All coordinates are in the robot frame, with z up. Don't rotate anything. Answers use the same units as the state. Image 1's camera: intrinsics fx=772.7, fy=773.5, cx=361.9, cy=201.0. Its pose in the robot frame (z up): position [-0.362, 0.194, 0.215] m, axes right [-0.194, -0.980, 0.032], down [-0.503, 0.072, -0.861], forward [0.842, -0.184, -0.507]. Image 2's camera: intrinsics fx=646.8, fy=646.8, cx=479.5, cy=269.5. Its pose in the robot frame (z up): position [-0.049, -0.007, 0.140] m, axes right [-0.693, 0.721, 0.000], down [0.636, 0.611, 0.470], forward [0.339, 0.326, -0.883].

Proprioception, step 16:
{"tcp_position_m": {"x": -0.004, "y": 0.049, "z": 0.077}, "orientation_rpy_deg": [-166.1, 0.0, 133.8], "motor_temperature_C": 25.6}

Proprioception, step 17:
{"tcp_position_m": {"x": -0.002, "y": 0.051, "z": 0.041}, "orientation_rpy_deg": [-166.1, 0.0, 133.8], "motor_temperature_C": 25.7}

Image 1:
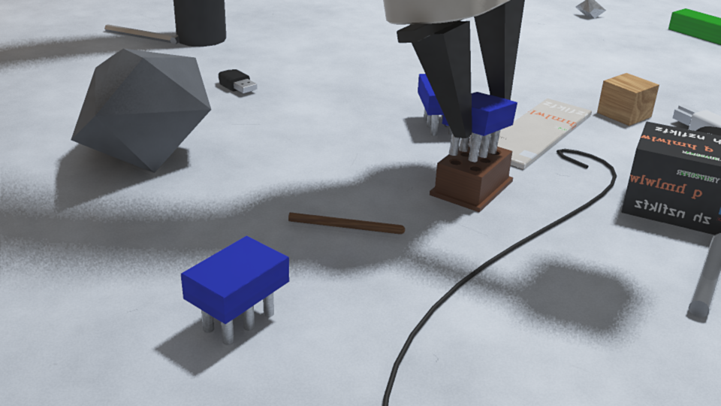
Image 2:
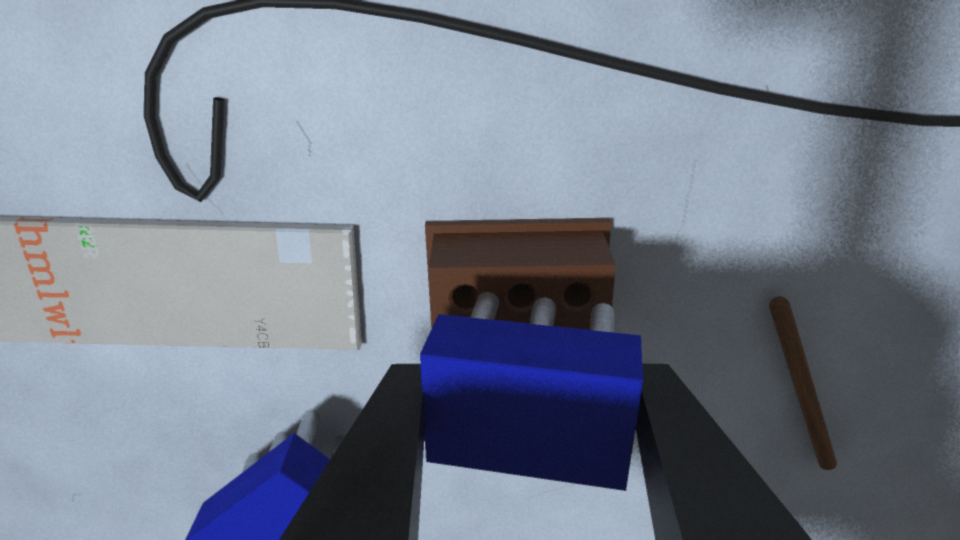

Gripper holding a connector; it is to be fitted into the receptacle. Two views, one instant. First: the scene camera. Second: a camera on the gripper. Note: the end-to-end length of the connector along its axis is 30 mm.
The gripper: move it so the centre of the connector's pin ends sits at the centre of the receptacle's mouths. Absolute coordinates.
{"x": 0.001, "y": 0.048, "z": 0.037}

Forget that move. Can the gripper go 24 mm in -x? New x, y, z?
{"x": -0.026, "y": 0.051, "z": 0.041}
